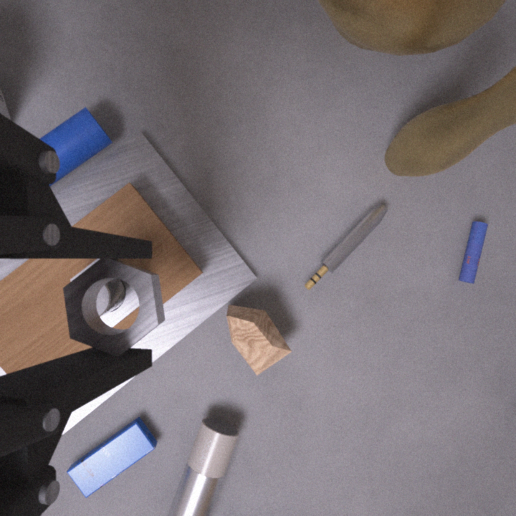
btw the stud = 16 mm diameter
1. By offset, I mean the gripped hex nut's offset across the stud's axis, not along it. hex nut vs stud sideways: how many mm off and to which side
14.9 mm, right

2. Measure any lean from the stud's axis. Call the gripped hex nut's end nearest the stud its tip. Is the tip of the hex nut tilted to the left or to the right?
The tip is tilted to the right.

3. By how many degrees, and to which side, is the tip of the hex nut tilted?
3° to the right

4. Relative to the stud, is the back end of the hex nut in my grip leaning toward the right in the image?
No
